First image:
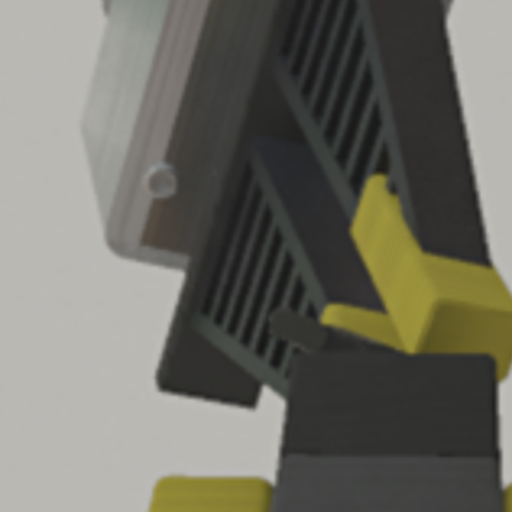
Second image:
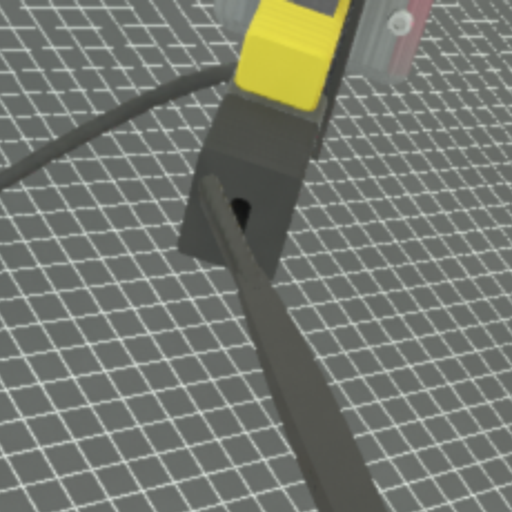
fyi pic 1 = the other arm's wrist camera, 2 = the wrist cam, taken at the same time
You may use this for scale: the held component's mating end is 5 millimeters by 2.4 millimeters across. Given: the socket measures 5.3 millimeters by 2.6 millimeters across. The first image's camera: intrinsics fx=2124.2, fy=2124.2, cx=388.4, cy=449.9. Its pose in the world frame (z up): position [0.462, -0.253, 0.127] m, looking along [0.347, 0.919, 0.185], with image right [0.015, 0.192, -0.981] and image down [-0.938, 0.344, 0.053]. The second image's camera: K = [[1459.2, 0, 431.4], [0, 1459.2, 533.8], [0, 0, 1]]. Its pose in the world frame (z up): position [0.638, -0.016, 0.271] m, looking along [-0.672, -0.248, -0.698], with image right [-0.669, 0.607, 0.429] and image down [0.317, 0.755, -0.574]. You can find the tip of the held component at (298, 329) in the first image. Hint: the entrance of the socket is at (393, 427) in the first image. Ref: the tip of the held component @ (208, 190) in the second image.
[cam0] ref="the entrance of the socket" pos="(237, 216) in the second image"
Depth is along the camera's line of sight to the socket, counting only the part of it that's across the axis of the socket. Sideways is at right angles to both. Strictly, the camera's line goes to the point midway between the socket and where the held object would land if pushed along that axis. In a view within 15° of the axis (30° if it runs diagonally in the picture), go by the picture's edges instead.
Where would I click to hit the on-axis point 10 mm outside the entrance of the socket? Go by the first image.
(396, 366)
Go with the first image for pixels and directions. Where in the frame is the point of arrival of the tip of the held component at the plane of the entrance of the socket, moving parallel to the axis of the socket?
(290, 384)
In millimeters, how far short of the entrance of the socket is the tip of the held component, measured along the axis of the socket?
9.3 mm
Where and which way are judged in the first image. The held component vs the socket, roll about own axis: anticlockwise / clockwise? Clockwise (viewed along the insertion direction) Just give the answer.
Anticlockwise
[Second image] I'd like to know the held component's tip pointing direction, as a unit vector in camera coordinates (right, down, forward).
[-0.39, -0.82, 0.43]
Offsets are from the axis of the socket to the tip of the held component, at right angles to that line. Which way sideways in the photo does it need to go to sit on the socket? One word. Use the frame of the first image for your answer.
right
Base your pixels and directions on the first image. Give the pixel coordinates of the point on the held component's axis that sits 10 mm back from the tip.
(326, 343)
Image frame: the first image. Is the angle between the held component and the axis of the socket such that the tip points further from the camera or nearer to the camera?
Nearer
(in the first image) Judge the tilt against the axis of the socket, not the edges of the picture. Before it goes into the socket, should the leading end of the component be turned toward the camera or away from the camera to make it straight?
away
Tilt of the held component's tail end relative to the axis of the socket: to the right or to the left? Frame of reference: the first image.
Right
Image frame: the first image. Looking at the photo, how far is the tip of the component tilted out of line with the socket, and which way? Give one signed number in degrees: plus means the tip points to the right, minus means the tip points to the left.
-12.8°
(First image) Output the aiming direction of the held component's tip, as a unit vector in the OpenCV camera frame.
[-0.19, -0.06, -0.98]
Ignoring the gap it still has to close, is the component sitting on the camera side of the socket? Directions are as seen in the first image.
Yes
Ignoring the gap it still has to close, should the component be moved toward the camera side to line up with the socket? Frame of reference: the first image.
No
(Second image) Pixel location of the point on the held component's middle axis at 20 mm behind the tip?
(267, 321)
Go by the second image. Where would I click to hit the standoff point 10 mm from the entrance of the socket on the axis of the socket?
(222, 258)
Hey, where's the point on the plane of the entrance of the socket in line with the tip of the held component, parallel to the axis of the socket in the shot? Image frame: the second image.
(223, 153)
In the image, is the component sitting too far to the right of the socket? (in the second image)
No
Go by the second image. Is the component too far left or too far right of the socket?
left
